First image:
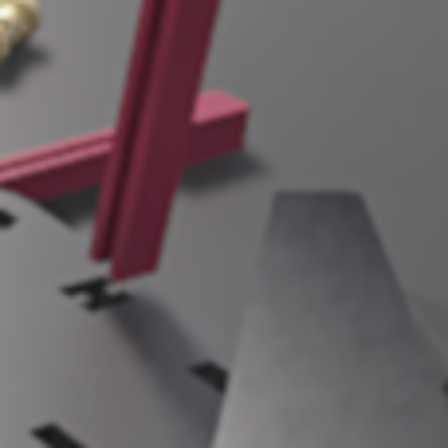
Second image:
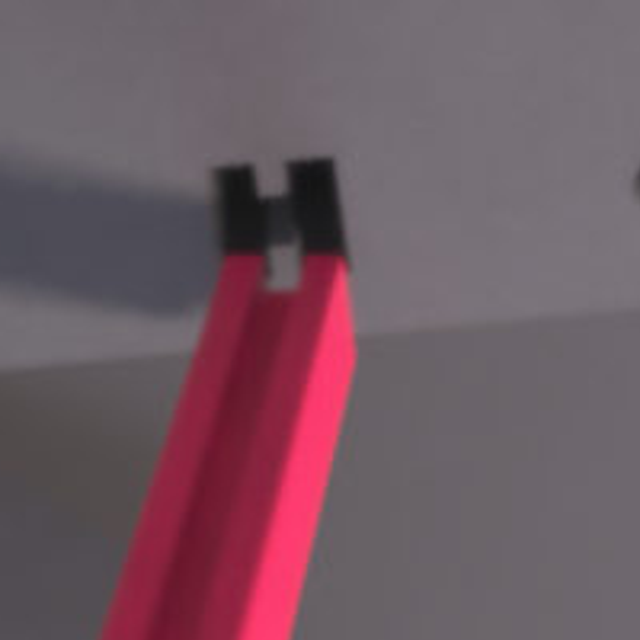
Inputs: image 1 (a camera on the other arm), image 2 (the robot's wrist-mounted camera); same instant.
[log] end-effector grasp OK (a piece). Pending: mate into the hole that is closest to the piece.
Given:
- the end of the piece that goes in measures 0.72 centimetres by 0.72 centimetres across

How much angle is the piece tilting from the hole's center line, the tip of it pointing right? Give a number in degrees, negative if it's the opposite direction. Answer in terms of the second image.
9
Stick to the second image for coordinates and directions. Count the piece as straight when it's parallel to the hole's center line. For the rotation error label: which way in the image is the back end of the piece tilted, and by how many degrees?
Left, 9°
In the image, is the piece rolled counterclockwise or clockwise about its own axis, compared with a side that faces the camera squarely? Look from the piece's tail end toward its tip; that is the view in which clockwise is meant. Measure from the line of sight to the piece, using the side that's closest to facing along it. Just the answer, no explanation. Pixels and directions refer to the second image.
counterclockwise
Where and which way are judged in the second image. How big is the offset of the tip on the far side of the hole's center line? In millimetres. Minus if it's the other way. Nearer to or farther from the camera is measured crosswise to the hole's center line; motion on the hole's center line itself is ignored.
4.1
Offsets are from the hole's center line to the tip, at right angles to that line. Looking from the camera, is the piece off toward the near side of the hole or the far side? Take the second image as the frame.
Far side
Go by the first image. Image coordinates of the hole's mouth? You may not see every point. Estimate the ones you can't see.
[97, 293]
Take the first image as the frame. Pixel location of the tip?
[122, 264]
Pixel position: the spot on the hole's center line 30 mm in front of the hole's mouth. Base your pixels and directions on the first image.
[117, 98]
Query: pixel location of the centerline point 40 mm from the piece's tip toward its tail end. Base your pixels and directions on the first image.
[177, 17]
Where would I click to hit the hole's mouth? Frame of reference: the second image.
[277, 221]
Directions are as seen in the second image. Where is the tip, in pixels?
[291, 307]
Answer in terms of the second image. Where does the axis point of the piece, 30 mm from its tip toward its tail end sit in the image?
[210, 593]
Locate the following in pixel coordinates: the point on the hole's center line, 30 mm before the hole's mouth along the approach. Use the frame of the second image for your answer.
[279, 491]
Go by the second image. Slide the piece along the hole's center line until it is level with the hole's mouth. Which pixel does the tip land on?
[290, 280]
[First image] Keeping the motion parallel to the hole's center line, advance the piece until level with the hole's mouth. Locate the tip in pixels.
[120, 285]
